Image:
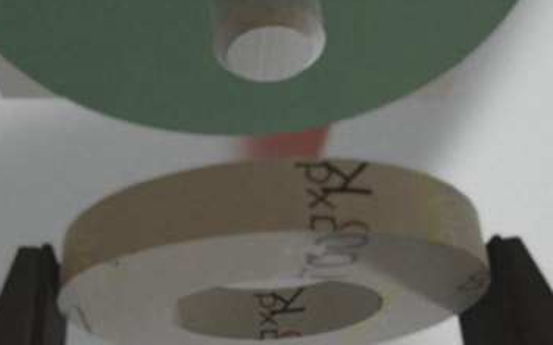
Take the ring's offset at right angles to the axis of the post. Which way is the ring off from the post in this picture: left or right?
left

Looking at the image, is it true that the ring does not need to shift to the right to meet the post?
No

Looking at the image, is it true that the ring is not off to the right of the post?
Yes

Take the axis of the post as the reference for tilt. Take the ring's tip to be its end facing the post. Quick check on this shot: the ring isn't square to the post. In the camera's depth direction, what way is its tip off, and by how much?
Toward the camera, 2°

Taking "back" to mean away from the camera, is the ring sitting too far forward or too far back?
too far back

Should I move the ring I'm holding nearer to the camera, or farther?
I should move it nearer.
